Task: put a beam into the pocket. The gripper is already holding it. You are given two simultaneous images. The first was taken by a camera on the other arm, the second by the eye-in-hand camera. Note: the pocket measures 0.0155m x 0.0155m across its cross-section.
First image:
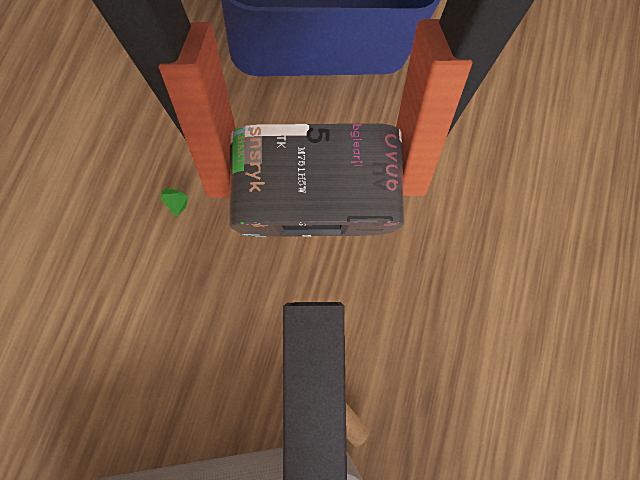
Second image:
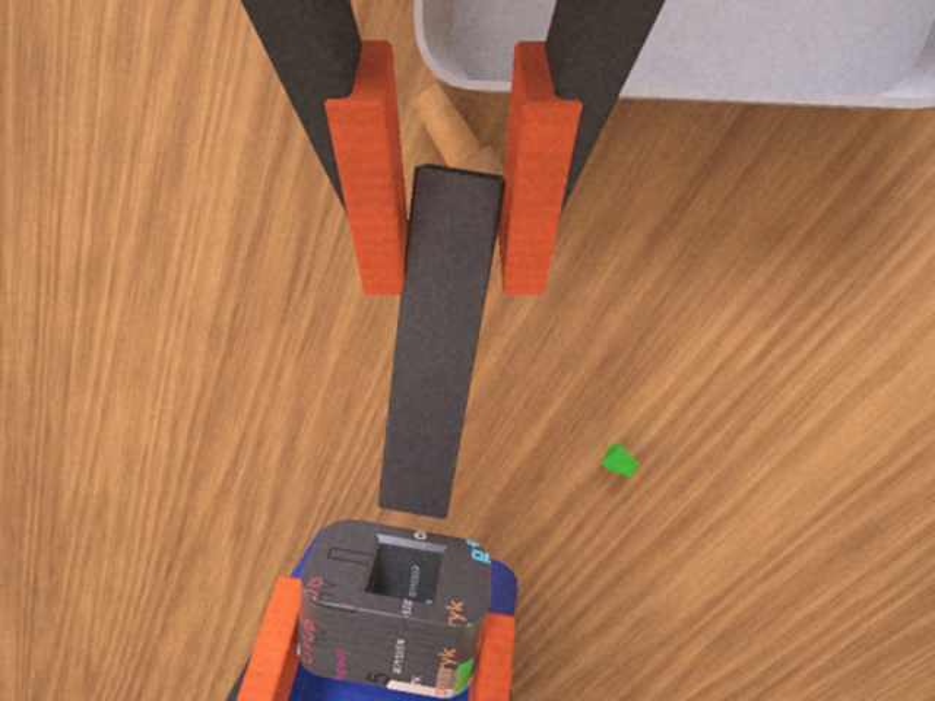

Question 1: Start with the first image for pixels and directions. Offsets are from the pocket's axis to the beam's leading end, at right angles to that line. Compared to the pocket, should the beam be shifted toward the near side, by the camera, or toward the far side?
Toward the near side, 3.4 mm.

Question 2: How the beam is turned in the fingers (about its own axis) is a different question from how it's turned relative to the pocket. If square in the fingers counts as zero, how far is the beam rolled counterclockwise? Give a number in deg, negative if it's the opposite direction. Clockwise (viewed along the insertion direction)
-5

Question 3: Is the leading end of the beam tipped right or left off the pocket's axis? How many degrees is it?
0 degrees

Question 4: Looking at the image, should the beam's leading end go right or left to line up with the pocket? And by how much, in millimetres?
left, 0.3 mm

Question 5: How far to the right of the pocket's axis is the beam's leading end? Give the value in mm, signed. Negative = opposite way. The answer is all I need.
0.3
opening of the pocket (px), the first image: [311, 230]
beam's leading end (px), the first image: [313, 303]
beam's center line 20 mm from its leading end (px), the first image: [314, 382]
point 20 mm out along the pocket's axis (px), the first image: [312, 308]
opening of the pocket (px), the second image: [406, 567]
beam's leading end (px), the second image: [417, 491]
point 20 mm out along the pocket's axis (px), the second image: [416, 497]
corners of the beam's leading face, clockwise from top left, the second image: [390, 466], [453, 477], [446, 519], [376, 507]
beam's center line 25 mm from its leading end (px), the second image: [431, 392]
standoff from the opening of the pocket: 19.0 mm
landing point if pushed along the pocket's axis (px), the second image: [407, 556]
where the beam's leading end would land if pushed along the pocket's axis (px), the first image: [313, 232]
